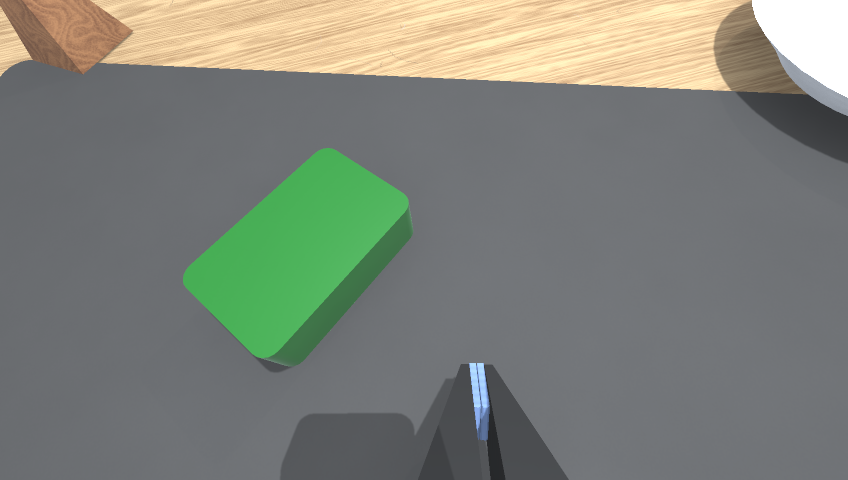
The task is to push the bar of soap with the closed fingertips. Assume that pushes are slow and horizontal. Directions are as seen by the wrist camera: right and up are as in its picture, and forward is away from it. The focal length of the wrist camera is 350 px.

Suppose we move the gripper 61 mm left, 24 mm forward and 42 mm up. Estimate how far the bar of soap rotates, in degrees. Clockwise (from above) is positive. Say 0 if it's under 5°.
0

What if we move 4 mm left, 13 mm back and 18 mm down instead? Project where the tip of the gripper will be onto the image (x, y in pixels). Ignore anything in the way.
(468, 457)

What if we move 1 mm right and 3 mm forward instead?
(477, 375)

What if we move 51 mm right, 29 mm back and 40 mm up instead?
(699, 261)

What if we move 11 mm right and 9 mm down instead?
(508, 404)
